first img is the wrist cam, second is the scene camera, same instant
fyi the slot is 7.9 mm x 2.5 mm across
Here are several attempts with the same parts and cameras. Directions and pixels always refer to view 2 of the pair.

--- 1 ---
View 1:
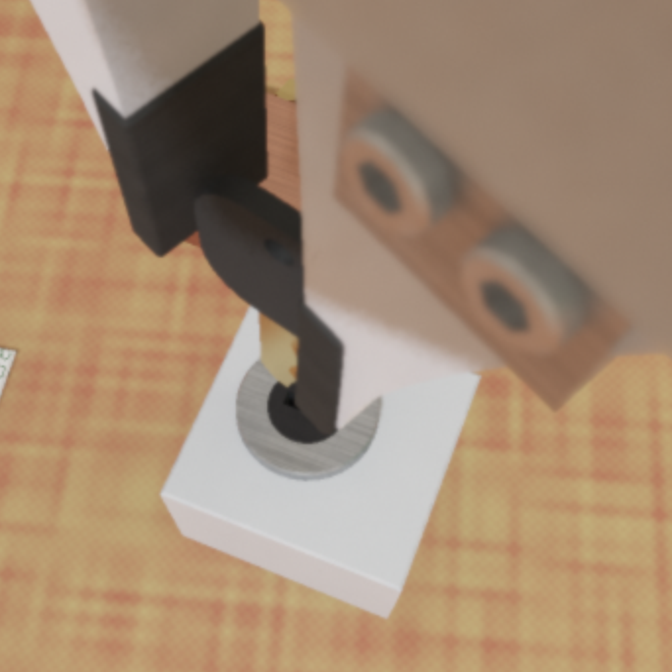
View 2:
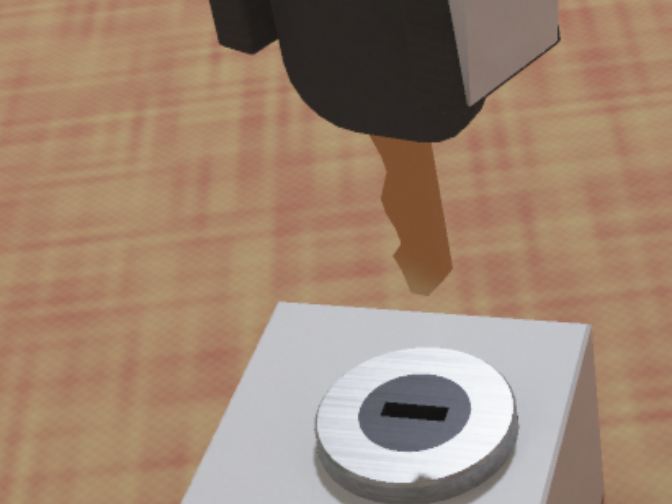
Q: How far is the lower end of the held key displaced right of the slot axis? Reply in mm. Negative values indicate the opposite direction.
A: +3
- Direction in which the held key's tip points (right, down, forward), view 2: [0.15, 0.85, 0.50]

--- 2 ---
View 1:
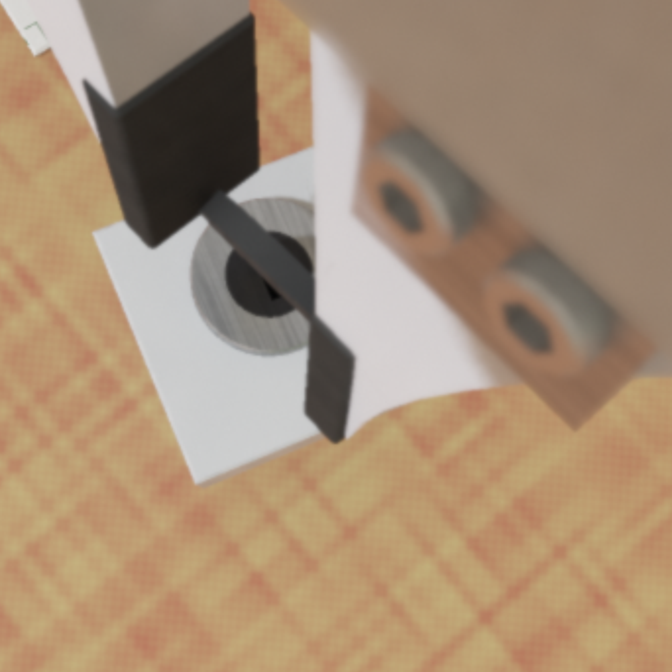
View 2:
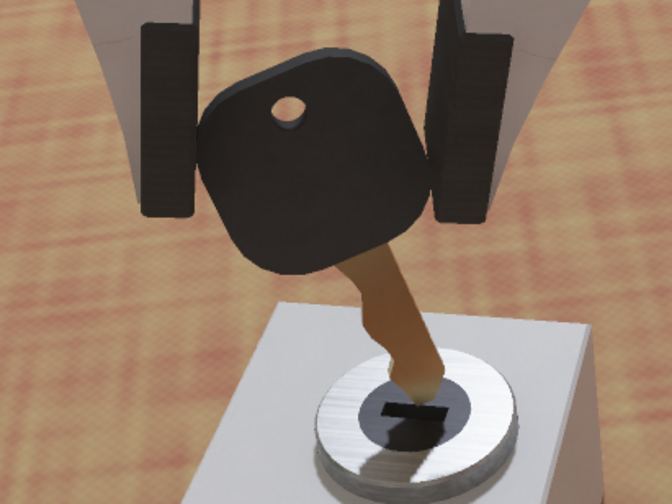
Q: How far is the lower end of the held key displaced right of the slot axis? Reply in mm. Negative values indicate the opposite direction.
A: +1
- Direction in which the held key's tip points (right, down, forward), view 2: [0.37, 0.85, 0.38]

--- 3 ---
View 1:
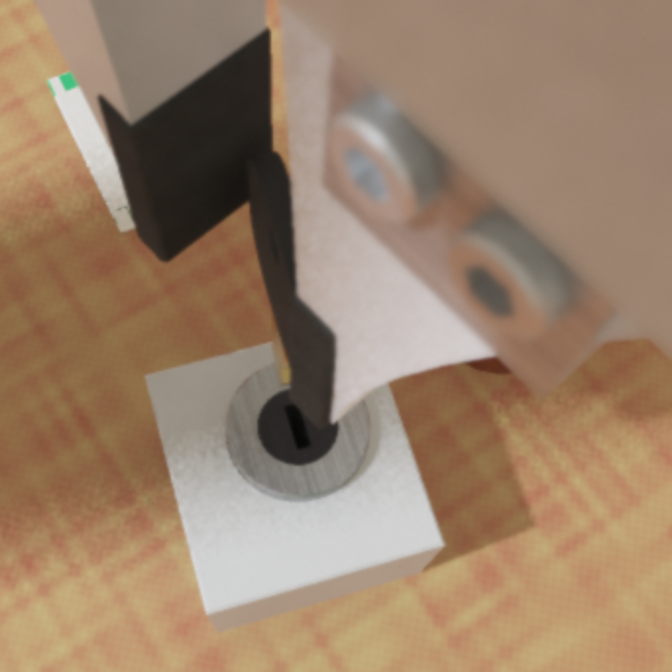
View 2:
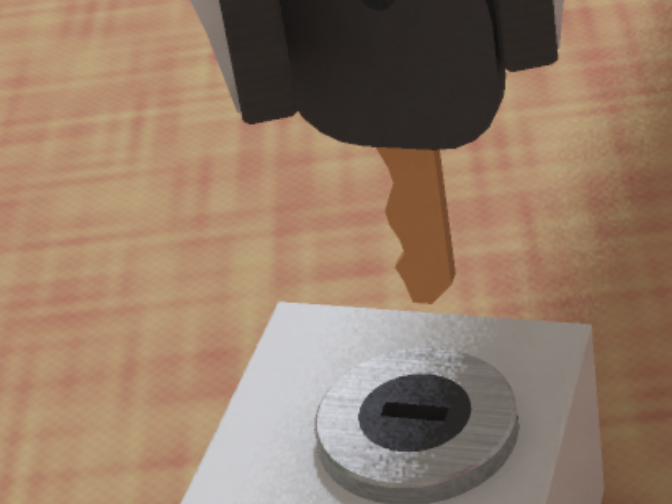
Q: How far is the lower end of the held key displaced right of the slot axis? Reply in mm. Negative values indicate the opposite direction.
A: +3
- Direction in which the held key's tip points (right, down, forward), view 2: [0.11, 0.84, 0.53]

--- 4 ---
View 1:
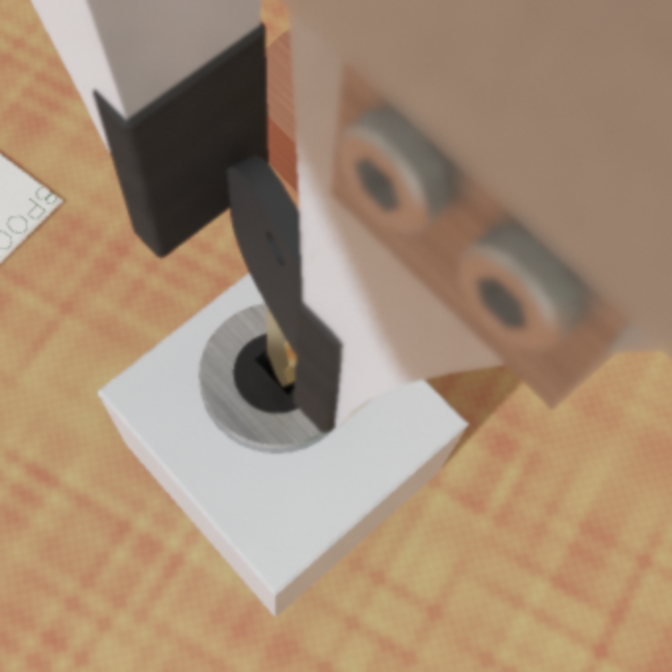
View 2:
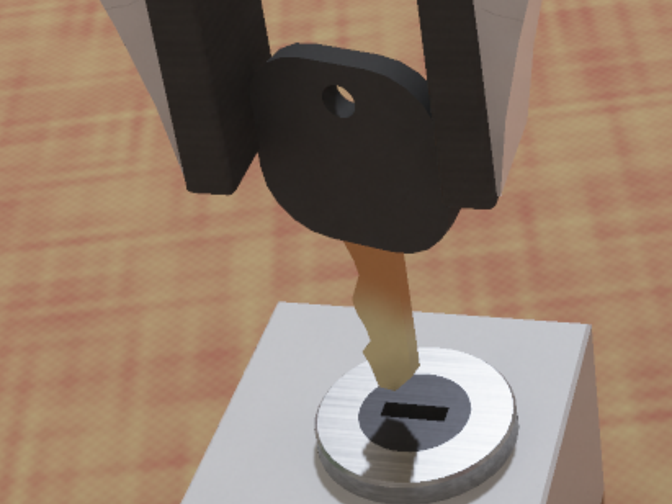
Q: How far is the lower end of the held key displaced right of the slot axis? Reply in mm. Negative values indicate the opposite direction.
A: -2
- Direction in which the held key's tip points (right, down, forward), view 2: [0.11, 0.84, 0.53]

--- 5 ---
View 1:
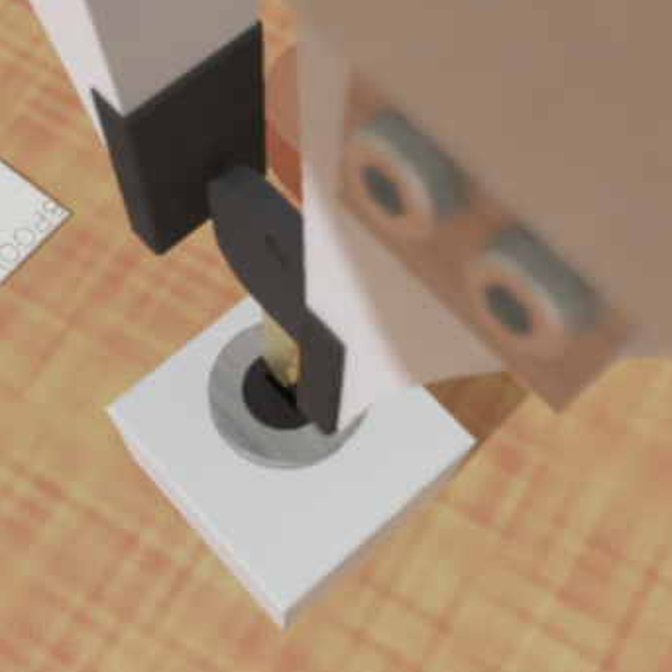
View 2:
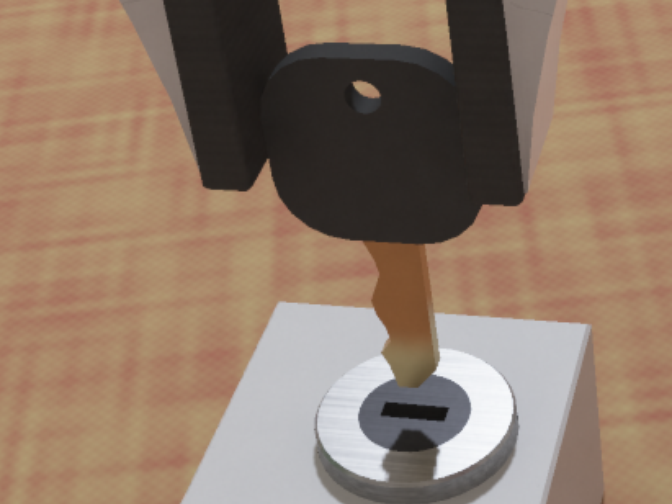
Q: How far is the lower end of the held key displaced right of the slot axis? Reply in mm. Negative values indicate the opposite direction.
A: 0
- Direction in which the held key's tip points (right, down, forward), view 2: [0.11, 0.84, 0.53]

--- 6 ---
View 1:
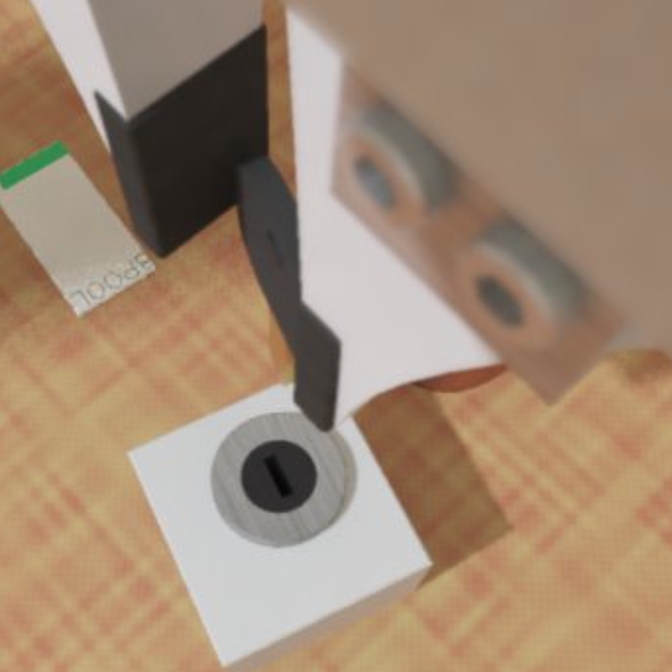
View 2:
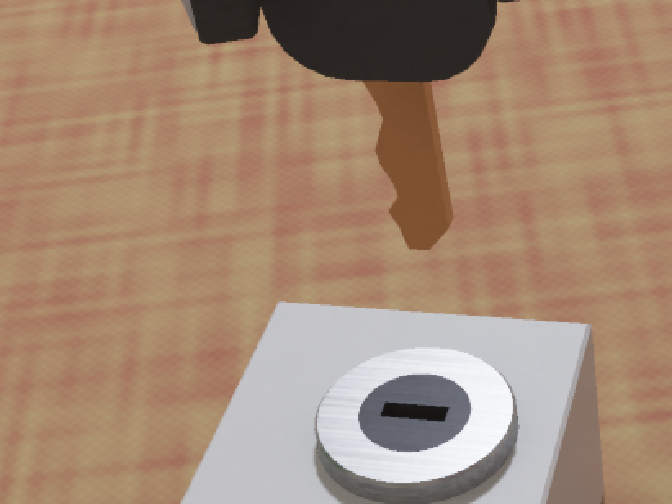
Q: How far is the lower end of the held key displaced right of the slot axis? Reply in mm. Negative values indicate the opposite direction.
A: +3
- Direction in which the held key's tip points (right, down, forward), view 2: [0.15, 0.84, 0.52]
